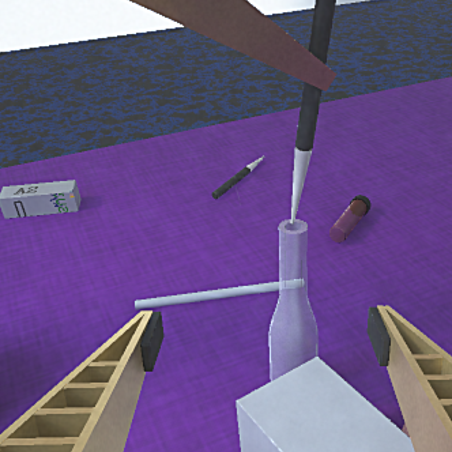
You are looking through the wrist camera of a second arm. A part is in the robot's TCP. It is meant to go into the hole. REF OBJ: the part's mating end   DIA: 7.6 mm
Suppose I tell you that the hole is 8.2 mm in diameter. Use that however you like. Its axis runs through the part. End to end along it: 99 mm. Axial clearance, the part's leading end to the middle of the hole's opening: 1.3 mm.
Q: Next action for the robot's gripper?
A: Tilt the part's top 8° left and 6° to the near side, pivoting on its tip. Shift the part 1 mm to the near side. Then push it straight in.
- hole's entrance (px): (293, 226)
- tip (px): (292, 223)
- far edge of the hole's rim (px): (293, 221)
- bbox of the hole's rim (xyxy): [284, 221, 301, 230]
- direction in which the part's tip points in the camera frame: [-0.11, 0.82, 0.56]
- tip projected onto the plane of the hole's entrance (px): (292, 225)
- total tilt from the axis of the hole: 10°
